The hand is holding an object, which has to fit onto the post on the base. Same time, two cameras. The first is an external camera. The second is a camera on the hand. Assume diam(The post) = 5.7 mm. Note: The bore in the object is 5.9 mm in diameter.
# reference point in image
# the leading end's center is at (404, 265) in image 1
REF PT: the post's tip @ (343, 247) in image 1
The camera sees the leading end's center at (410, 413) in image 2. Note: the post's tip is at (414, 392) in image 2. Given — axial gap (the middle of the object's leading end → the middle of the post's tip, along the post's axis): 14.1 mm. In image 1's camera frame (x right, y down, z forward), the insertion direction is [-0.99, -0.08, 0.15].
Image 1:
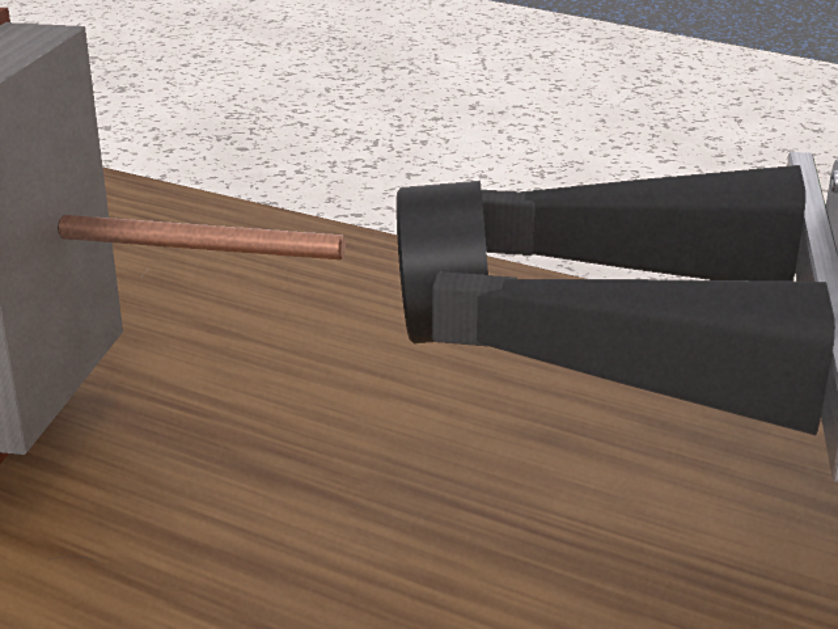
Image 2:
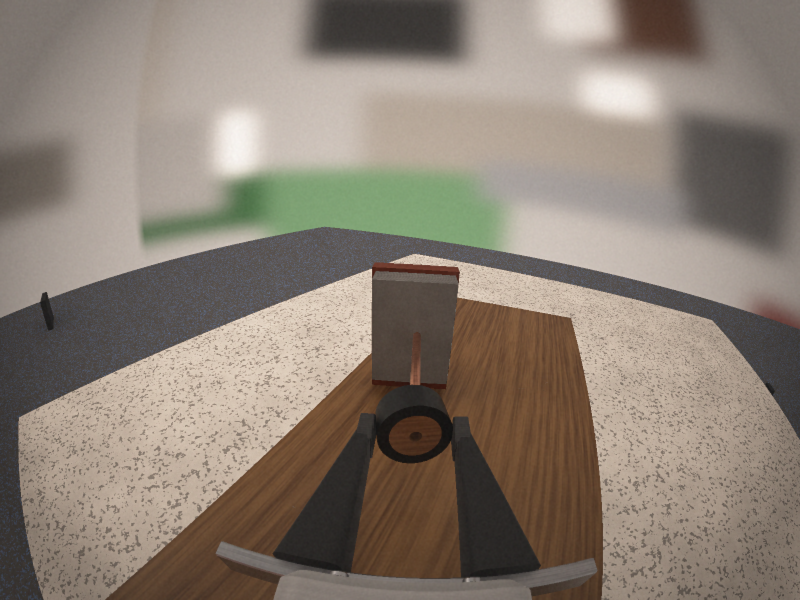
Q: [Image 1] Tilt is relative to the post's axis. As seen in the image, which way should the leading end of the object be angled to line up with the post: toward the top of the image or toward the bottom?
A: top
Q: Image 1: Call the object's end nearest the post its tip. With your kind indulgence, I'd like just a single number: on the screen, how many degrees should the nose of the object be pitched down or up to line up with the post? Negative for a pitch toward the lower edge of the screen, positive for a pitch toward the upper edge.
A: +9°
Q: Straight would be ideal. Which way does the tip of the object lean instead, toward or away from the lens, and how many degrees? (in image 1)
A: Toward the lens, 6°
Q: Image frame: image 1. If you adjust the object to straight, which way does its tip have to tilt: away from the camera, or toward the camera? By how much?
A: Away from the camera, 6 degrees
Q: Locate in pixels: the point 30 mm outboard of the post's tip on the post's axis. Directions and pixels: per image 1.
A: (476, 257)
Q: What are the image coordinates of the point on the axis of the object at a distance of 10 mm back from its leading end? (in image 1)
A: (449, 262)
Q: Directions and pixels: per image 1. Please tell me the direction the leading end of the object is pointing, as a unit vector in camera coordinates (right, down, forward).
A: [-1.00, 0.08, 0.05]
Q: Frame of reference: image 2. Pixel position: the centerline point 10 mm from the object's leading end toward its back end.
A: (413, 425)
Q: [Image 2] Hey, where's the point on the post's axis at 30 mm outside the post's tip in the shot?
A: (412, 432)
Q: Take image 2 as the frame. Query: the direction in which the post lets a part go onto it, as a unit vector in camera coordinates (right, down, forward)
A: [0.06, -0.36, 0.93]
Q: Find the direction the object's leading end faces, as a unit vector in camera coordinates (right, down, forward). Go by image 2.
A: [-0.10, -0.27, 0.96]
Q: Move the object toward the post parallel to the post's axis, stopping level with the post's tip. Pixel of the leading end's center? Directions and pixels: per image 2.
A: (411, 396)
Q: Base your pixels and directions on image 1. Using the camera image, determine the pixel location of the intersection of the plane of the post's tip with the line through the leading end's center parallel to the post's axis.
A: (341, 261)
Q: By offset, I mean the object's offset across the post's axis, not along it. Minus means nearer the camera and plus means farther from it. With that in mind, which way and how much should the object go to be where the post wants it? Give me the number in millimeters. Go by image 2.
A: -3 mm
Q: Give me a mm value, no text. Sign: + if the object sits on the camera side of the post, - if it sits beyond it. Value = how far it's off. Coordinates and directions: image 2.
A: -3
